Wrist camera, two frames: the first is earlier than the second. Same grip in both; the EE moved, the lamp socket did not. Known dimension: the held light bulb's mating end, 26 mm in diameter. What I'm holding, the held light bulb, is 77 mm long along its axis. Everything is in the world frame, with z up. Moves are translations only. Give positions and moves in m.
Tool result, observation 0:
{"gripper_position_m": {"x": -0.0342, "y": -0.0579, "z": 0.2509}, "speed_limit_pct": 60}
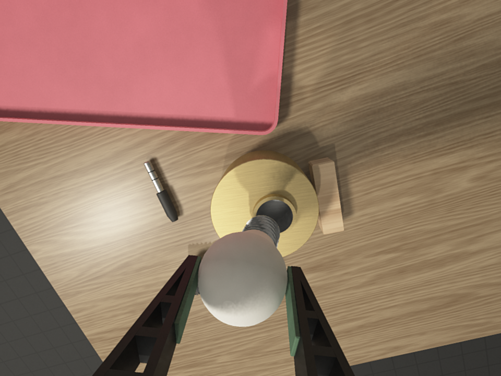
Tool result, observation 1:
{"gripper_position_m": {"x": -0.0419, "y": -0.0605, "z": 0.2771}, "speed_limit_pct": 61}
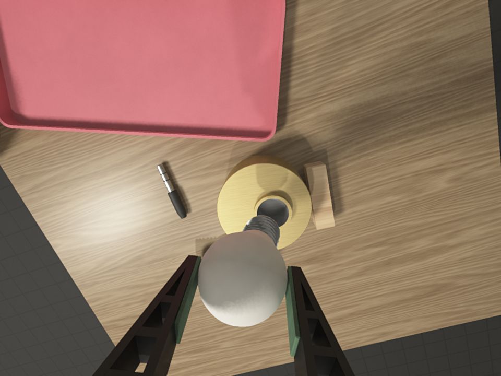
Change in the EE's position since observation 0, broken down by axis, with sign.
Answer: {"x": -0.0077, "y": -0.0026, "z": 0.0262}
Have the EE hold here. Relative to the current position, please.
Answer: {"x": 0.0000, "y": 0.0000, "z": 0.0000}
